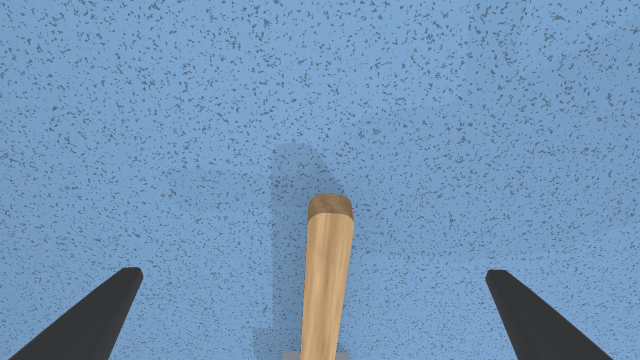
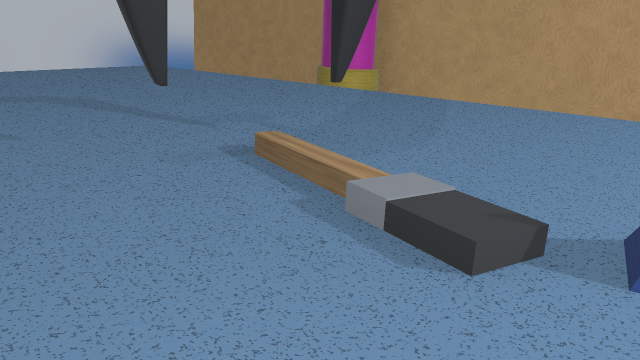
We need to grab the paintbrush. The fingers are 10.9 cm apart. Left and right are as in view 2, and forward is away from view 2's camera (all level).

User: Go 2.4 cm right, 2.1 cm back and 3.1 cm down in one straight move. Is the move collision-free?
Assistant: Yes.
